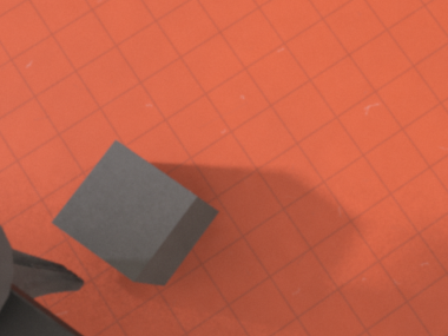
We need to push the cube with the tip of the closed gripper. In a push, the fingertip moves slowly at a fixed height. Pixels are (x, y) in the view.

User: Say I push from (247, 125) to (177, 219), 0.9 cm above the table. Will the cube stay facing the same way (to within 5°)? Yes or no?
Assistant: No
